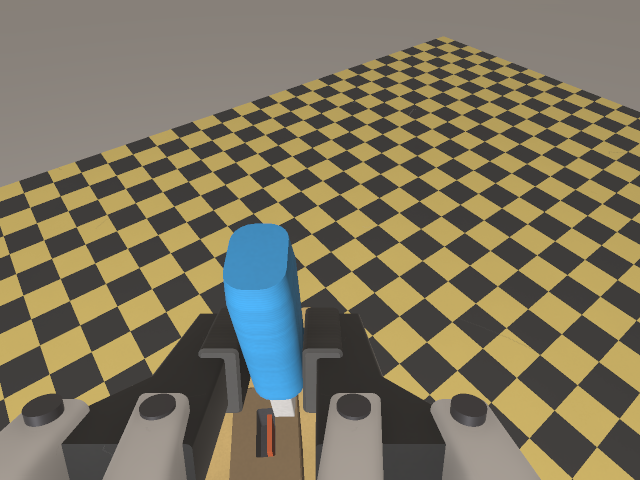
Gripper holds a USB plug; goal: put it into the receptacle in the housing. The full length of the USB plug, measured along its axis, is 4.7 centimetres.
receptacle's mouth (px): (265, 431)
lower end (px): (286, 390)
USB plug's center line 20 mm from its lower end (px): (276, 346)
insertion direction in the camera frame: [0.00, 0.70, 0.72]
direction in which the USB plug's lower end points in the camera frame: [0.03, 0.69, 0.72]
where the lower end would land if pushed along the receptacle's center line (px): (291, 428)
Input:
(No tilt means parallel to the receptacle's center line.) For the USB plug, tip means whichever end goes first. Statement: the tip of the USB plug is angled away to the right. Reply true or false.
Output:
true
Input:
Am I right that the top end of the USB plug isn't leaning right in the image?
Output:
Yes
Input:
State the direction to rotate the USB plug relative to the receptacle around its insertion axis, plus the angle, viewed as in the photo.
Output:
counterclockwise, 5°
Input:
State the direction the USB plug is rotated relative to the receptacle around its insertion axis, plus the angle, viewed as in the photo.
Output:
clockwise, 5°
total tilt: 2°
